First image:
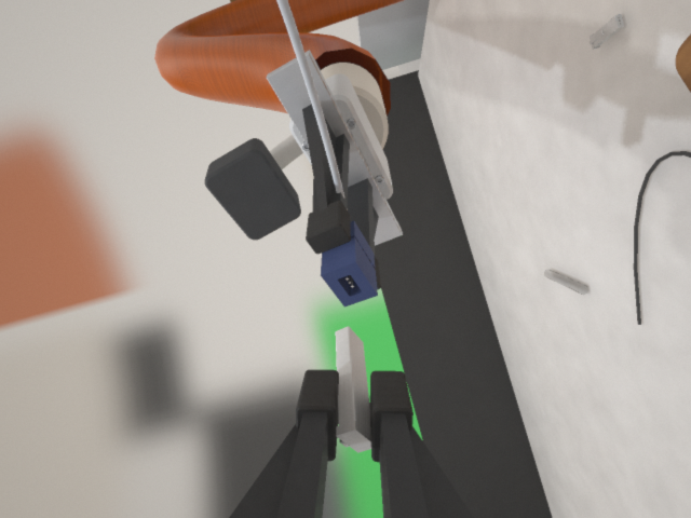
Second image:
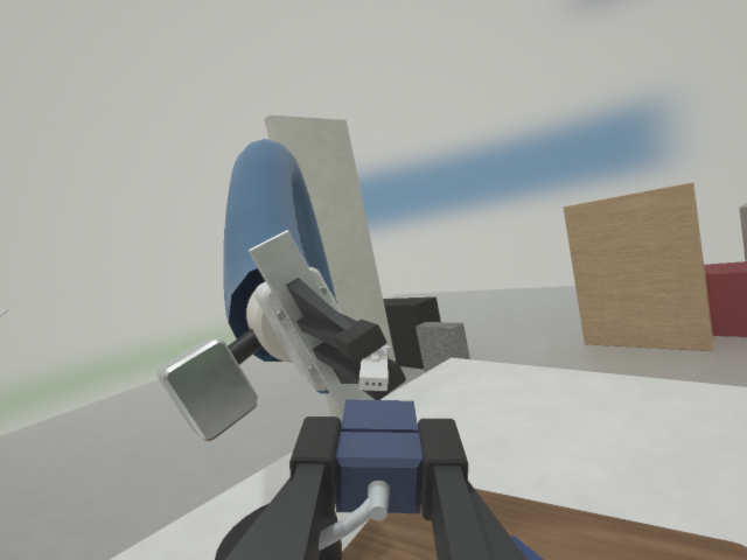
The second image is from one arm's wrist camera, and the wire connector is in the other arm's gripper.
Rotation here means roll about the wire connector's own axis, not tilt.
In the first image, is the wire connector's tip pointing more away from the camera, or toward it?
Away

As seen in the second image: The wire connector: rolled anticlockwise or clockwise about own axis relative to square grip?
Clockwise
